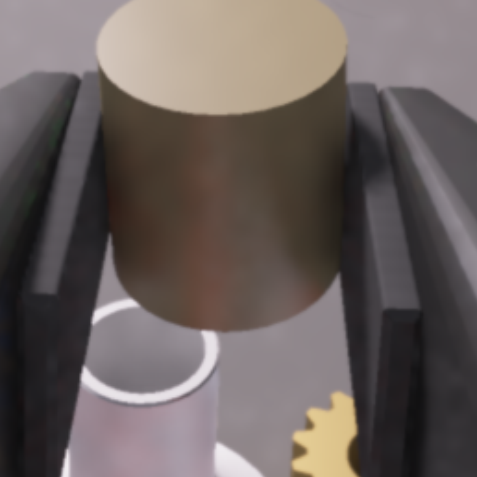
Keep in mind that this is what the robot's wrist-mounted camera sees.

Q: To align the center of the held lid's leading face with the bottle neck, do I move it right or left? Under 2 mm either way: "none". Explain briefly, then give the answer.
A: Leading end at (227, 250), bottle neck at (143, 347)
Gap along the axis ≈ 9.6 mm
Pushed straight on, it lands at (223, 350)
Its miss has a component of 79.6 px right
Scale that way ≈ 12.9 px/mm
Offset = 79.6 / 12.9 = 6.2 mm
So: left
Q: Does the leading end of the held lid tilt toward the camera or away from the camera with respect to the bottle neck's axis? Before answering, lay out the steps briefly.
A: Leading end at (227, 250)
10 mm back along its center line: (224, 141)
If it were straight, that would be at (232, 137)
The difference has a component of 4.1 px toward the camera
At about 7.91 px/mm, that's 4.1 / 7.91 = 0.5 mm
Its top leans asin(0.5 / 10) = 3° that way, so its leading end points away from the camera
So: away
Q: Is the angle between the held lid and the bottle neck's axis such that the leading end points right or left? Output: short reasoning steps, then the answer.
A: Leading end at (227, 250)
10 mm back along its center line: (224, 141)
If it were straight, that would be at (232, 137)
The difference has a component of 8.1 px left
At about 13.93 px/mm, that's 8.1 / 13.93 = 0.6 mm
Its top leans asin(0.6 / 10) = 3° that way, so its leading end points right
So: right
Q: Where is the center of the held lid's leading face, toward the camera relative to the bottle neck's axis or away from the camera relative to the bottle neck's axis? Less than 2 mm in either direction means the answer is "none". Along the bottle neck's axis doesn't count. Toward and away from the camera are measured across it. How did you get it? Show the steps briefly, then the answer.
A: Leading end at (227, 250), bottle neck at (143, 347)
Gap along the axis ≈ 9.6 mm
Pushed straight on, it lands at (223, 350)
Its miss has a component of 1.4 px toward the camera
Scale that way ≈ 9.17 px/mm
Offset = 1.4 / 9.17 = 0.2 mm
So: none
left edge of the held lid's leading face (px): (113, 253)
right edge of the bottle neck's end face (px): (219, 349)
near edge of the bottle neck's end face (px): (139, 405)
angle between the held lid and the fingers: 80 degrees
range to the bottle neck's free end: 11.1 cm
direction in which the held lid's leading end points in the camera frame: [0.02, 0.90, 0.44]
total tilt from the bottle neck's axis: 4 degrees
